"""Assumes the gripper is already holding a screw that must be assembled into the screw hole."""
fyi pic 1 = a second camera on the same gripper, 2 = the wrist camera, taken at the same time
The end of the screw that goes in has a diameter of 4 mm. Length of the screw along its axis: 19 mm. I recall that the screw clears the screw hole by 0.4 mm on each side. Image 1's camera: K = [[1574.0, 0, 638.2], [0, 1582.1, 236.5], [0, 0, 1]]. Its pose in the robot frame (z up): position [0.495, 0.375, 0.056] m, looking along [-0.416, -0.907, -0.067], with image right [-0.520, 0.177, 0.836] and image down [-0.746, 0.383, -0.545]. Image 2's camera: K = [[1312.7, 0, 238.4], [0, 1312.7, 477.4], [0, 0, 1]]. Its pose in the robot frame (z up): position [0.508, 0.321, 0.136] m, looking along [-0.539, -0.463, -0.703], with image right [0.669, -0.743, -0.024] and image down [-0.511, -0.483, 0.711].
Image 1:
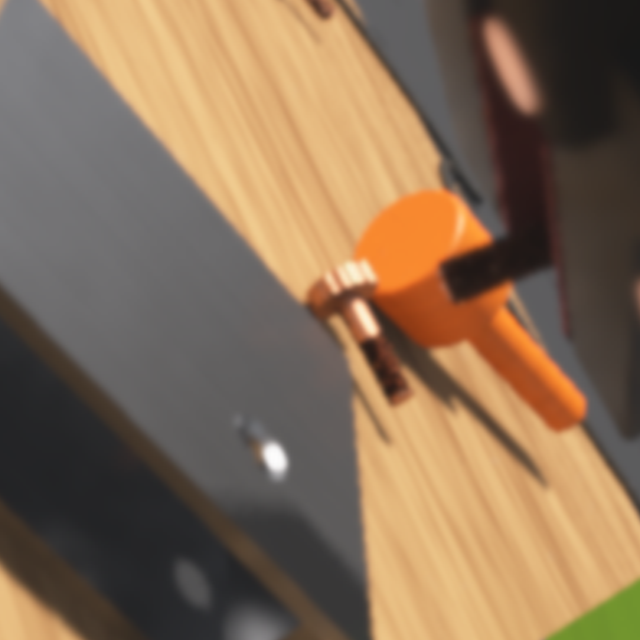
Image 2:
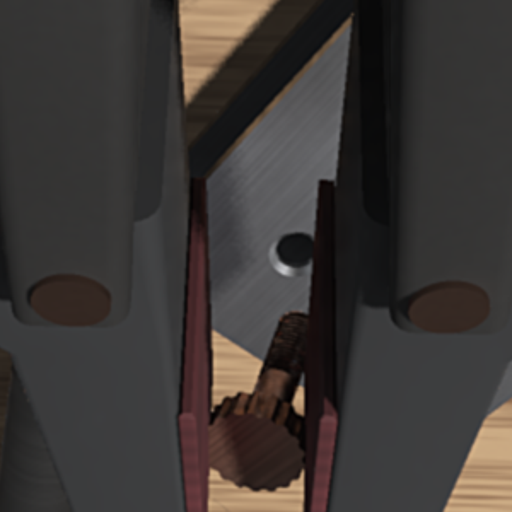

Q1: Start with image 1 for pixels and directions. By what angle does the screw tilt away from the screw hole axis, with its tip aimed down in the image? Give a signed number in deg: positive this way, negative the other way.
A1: -11
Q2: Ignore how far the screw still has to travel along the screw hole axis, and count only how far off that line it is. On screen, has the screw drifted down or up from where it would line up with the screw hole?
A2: Up
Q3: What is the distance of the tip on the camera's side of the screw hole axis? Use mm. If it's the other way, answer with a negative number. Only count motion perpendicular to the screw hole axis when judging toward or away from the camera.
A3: 6.2
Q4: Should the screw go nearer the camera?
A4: No
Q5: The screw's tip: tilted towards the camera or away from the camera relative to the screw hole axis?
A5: away
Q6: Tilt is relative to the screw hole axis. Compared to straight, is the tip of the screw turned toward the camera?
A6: No
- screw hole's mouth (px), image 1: [261, 446]
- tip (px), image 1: [447, 282]
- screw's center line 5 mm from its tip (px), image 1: [507, 259]
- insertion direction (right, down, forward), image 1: [-0.84, 0.54, 0.07]
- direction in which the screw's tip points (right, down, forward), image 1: [-0.92, 0.36, 0.16]
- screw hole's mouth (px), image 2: [296, 254]
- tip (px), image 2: [298, 325]
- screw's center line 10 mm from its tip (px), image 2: [275, 390]
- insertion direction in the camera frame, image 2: [0.02, -0.71, 0.70]
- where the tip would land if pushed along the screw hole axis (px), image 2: [296, 204]
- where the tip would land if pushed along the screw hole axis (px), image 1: [219, 433]
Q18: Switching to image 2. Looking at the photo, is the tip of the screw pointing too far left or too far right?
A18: It's pointing too far right.
